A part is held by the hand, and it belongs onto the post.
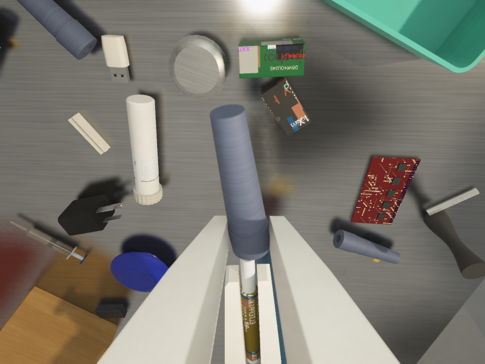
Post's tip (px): (247, 256)
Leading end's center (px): (251, 245)
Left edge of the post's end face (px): (239, 256)
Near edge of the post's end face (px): (247, 262)
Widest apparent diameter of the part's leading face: 39 px
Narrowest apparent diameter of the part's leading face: 30 px
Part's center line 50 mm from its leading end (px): (235, 160)
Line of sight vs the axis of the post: 46°
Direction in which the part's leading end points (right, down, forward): [0.14, 0.80, 0.59]
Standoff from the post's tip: 7.6 mm
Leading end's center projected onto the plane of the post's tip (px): (251, 256)
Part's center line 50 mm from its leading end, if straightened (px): (246, 152)
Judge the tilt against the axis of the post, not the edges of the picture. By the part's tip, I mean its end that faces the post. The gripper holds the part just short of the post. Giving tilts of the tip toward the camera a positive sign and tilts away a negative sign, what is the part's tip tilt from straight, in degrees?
-7°
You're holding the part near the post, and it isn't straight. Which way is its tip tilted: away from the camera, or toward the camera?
away
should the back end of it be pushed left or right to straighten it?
right
